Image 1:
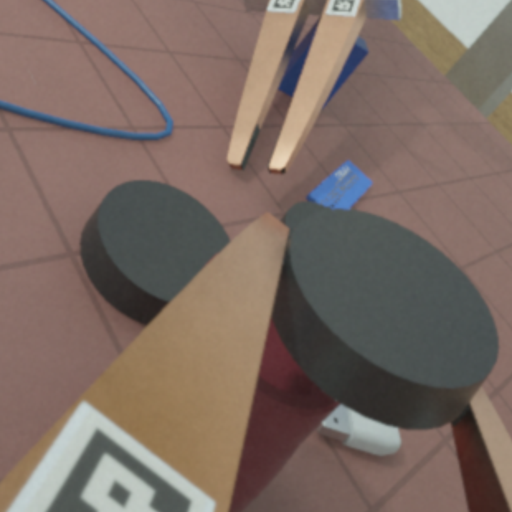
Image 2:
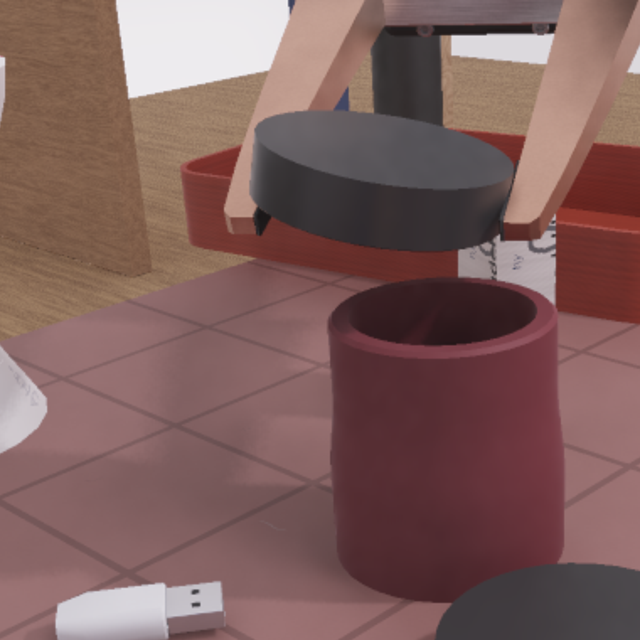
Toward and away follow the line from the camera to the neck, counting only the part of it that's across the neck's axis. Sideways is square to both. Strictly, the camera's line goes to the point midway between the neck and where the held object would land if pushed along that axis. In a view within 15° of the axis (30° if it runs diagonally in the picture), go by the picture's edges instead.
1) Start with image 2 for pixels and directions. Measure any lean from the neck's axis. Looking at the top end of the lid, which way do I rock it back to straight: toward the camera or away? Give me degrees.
Away from the camera, 2.7°
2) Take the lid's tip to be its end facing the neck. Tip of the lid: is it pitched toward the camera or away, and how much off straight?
Away, 2.7°
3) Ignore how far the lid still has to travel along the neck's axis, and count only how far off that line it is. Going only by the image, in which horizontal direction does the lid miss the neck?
Leftward
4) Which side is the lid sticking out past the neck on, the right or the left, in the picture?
left
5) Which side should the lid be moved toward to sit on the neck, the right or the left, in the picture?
right
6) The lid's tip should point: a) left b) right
b
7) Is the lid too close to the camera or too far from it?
Too far
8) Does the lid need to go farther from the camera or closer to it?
Closer to the camera, by 11 mm.
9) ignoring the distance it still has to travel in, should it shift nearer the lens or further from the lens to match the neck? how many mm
nearer the lens, 11 mm
